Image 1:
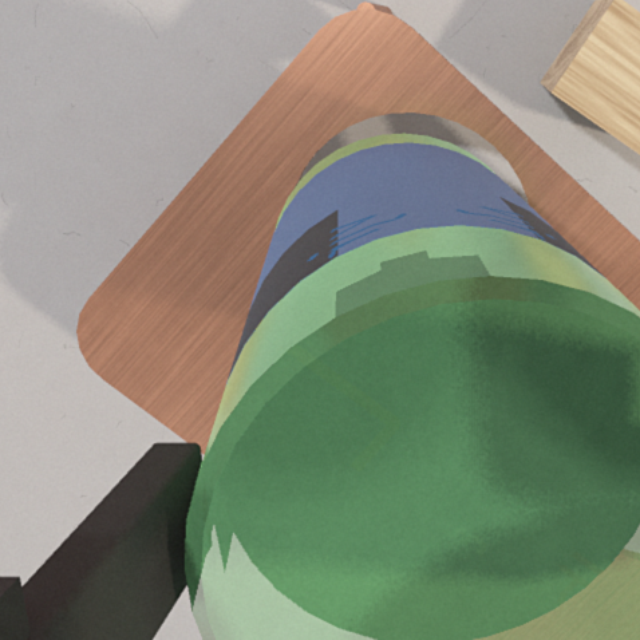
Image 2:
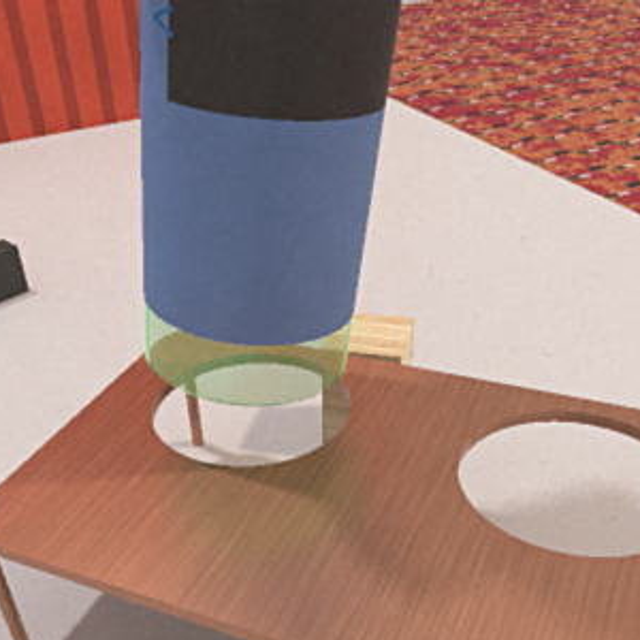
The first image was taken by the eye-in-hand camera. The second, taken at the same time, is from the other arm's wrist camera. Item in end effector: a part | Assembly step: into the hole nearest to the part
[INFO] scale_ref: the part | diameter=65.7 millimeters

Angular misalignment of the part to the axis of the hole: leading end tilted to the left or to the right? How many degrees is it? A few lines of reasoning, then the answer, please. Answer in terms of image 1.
Leading end at (402, 258)
50 mm back along its center line: (418, 316)
If it were straight, that would be at (384, 318)
The difference has a component of 34.4 px to the right
At about 4.82 px/mm, that's 34.4 / 4.82 = 7.1 mm
Its back end leans asin(7.1 / 50) = 8° that way, so its leading end points to the left
Answer: Left, 8°

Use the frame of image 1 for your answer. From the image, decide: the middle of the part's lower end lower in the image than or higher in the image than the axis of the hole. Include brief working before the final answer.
Leading end at (402, 258), hole at (411, 235)
Gap along the axis ≈ 19.7 mm
Pushed straight in, it lands at (408, 241)
Its miss has a component of 5.3 px toward the bottom of the picture
Scale that way ≈ 3.45 px/mm
Offset = 5.3 / 3.45 = 1.5 mm
Answer: Lower

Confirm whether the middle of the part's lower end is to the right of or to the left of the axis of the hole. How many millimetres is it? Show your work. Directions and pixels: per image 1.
Leading end at (402, 258), hole at (411, 235)
Gap along the axis ≈ 19.7 mm
Pushed straight in, it lands at (408, 241)
Its miss has a component of 3.1 px to the left
Scale that way ≈ 3.56 px/mm
Offset = 3.1 / 3.56 = 0.9 mm
Answer: Left, 0.9 mm
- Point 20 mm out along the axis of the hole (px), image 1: (405, 253)
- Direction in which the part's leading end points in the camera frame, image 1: [-0.21, -0.26, 0.94]
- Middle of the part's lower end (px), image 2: (245, 357)
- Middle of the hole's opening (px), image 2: (251, 404)
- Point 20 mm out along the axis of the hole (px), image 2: (246, 353)
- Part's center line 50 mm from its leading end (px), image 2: (256, 202)
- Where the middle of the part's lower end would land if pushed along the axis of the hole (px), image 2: (250, 407)
